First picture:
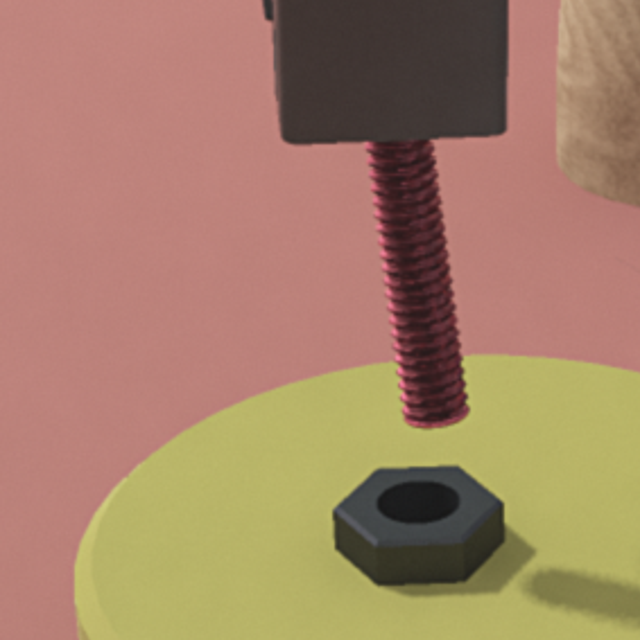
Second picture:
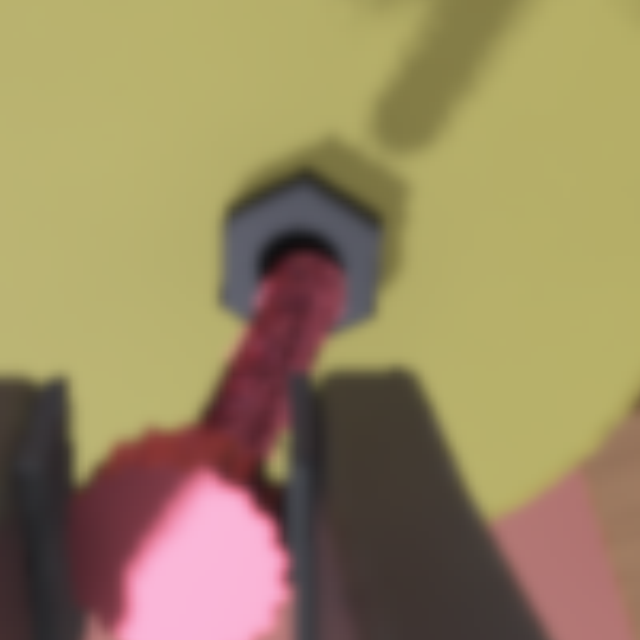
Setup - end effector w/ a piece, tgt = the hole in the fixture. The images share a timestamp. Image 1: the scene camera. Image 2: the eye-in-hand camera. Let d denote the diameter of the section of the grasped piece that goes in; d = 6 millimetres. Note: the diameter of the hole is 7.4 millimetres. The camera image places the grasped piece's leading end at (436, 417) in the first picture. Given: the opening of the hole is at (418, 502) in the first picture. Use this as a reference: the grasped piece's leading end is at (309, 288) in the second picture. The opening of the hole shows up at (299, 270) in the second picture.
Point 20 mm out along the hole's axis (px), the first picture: (409, 305)
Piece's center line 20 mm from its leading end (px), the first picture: (407, 201)
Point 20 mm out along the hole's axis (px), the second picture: (286, 362)
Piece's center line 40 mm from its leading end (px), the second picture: (175, 554)
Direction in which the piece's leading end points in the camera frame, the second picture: [0.20, -0.50, 0.84]
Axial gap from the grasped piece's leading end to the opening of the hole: 9.3 mm
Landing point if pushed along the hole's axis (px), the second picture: (314, 249)
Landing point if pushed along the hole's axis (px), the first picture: (440, 507)

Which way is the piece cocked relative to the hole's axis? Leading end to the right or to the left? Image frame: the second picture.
Right

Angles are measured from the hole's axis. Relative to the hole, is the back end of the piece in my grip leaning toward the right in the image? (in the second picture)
No

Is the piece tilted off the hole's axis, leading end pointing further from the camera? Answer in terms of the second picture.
No

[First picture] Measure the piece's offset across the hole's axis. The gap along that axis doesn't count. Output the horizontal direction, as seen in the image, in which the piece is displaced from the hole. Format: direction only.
right

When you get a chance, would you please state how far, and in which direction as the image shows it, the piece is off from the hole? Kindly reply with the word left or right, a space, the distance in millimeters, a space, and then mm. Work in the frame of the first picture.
right 1.9 mm
